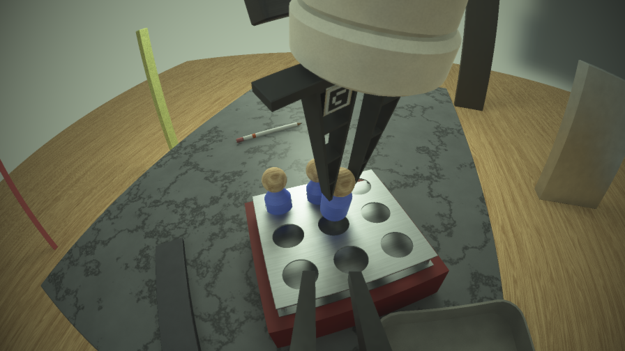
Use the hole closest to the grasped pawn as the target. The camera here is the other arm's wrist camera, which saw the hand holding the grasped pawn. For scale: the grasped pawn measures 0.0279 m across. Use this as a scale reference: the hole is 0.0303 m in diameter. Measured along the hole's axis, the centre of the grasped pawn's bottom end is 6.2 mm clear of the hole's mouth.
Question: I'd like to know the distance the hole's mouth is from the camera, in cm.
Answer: 26.2 cm
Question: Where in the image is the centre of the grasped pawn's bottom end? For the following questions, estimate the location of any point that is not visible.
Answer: (334, 208)
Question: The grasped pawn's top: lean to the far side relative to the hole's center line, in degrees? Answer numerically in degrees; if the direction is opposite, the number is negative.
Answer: -19
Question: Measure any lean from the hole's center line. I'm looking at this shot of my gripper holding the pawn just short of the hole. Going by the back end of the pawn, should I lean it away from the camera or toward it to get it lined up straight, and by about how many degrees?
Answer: Away from the camera, 19°
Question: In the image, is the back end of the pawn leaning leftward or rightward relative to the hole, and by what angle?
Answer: Rightward, 7°
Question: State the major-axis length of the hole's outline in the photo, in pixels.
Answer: 31 px
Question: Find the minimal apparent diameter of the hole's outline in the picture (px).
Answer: 23 px
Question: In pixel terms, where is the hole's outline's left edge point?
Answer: (318, 223)
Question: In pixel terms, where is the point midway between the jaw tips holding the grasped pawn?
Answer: (339, 187)
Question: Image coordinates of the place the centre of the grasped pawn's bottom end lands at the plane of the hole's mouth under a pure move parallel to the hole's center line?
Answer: (334, 213)
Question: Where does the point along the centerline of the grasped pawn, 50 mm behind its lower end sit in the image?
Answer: (340, 181)
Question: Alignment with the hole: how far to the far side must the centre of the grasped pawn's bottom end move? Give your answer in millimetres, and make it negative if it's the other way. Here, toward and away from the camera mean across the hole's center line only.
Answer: -14.6
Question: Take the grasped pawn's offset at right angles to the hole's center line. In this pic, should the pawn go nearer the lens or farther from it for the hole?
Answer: Nearer
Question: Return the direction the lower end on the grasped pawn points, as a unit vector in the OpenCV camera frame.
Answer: [-0.06, 0.54, 0.84]
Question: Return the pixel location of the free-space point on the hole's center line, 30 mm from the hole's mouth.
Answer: (333, 200)
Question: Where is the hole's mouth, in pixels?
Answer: (333, 223)
